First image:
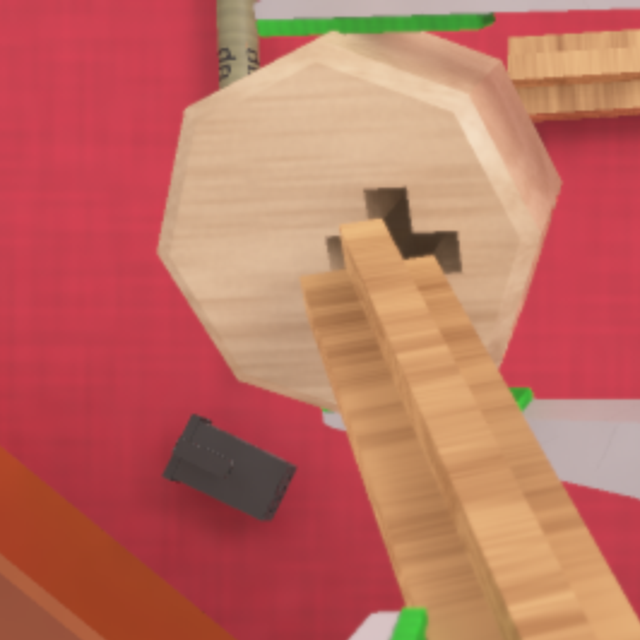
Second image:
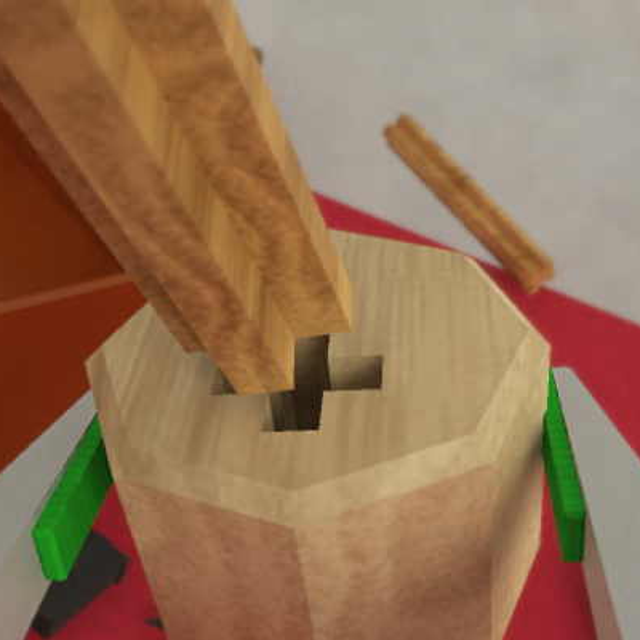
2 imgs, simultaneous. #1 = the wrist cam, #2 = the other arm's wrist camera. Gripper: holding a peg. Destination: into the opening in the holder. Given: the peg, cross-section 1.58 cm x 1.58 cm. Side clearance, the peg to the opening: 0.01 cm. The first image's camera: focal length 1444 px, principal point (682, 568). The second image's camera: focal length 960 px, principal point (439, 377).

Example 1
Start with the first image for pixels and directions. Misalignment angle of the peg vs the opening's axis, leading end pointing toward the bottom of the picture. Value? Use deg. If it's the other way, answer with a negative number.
-7

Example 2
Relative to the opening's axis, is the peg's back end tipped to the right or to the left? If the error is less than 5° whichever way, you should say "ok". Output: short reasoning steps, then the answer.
Leading end at (370, 285)
50 mm back along its center line: (463, 492)
If it were straight, that would be at (253, 440)
The difference has a component of 193.8 px to the right
At about 11.13 px/mm, that's 193.8 / 11.13 = 17.4 mm
Its back end leans asin(17.4 / 50) = 20° that way, so its leading end points to the left
Answer: Right

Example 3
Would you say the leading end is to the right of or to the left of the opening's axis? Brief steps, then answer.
Leading end at (370, 285), opening at (394, 254)
Gap along the axis ≈ 4.8 mm
Pushed straight in, it lands at (378, 274)
Its miss has a component of 17.7 px to the left
Scale that way ≈ 8.24 px/mm
Offset = 17.7 / 8.24 = 2.1 mm
Answer: Left

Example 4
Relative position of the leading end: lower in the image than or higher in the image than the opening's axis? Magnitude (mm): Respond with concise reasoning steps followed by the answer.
Leading end at (370, 285), opening at (394, 254)
Gap along the axis ≈ 4.8 mm
Pushed straight in, it lands at (378, 274)
Its miss has a component of 19.8 px toward the bottom of the picture
Scale that way ≈ 8.19 px/mm
Offset = 19.8 / 8.19 = 2.4 mm
Answer: 2.4 mm lower

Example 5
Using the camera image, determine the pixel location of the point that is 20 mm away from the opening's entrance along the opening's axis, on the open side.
(359, 301)

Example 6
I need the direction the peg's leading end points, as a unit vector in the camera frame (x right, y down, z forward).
[-0.34, -0.53, 0.78]

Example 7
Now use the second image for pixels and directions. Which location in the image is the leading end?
(269, 320)

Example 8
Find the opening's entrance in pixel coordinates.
(298, 374)

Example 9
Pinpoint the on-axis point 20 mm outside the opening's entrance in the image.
(268, 184)

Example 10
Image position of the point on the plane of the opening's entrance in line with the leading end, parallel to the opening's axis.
(276, 361)

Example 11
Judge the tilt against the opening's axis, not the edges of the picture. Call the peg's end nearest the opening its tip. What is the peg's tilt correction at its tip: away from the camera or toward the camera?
The tip needs 18° toward the camera.
